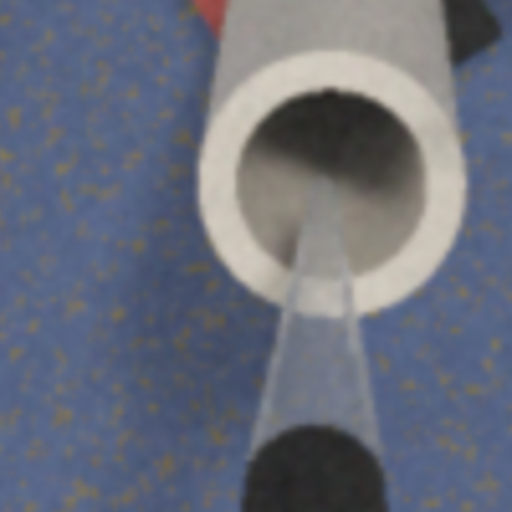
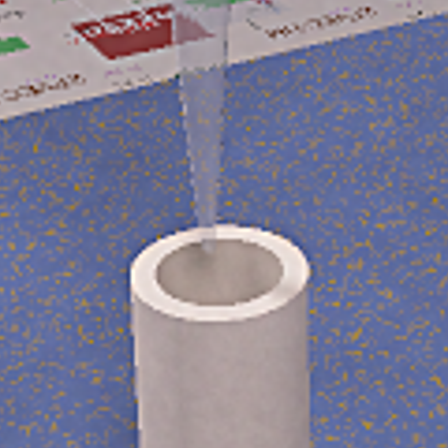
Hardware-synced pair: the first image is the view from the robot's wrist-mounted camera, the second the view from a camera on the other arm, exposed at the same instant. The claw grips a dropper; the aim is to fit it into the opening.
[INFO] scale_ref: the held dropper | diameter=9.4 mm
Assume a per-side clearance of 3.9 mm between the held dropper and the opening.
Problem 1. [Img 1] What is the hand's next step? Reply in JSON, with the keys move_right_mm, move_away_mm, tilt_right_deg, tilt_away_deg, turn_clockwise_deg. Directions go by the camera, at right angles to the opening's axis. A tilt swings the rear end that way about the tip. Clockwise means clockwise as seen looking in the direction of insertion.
{"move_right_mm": 0.7, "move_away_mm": 1.2, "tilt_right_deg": 0, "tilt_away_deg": 0, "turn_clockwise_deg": 0}

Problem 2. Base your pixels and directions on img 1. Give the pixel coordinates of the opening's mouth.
(331, 184)

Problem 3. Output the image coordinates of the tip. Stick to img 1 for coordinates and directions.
(323, 187)

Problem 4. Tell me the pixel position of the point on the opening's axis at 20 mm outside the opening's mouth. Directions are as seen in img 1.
(329, 286)

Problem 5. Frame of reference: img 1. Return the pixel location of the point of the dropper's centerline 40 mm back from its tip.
(316, 424)

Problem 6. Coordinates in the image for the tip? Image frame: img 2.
(208, 248)

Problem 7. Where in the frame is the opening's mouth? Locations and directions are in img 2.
(219, 271)

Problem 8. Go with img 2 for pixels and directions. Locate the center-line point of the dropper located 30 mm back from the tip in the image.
(201, 43)

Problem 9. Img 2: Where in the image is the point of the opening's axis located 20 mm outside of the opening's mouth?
(215, 139)

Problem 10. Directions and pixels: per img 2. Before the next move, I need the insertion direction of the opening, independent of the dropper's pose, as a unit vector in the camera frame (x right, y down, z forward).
[-0.01, 0.90, 0.43]

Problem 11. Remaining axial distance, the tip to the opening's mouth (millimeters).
3.9 mm

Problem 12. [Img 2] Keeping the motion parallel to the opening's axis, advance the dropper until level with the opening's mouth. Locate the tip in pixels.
(209, 273)

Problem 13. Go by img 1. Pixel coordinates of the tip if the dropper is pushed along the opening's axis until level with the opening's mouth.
(324, 169)

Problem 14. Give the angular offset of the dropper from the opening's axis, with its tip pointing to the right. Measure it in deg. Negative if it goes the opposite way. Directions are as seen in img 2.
0
